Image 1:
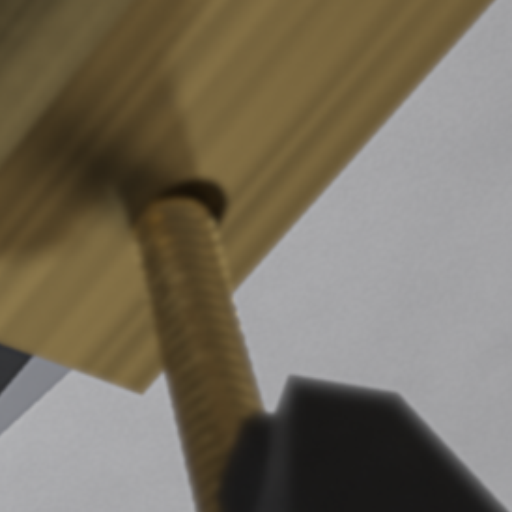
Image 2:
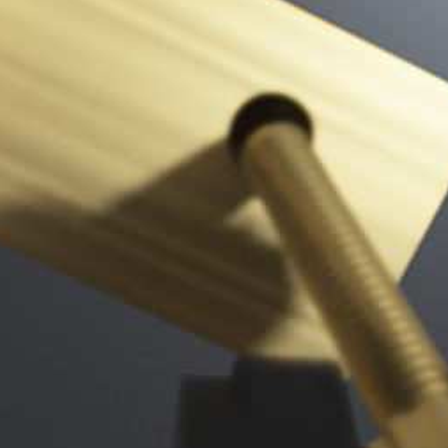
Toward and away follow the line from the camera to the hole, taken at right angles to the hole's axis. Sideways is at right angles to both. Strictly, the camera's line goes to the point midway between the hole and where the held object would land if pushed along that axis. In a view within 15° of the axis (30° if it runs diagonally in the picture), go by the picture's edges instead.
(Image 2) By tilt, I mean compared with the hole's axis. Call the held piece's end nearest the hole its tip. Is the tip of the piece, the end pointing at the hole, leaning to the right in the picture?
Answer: No
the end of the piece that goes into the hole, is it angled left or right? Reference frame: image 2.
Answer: left
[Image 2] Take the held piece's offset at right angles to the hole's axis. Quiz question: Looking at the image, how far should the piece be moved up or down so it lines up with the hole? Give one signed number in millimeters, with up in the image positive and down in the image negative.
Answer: +1.1 mm
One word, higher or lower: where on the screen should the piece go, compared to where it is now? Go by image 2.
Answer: higher
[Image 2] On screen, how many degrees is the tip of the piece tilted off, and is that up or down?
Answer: 17°, up
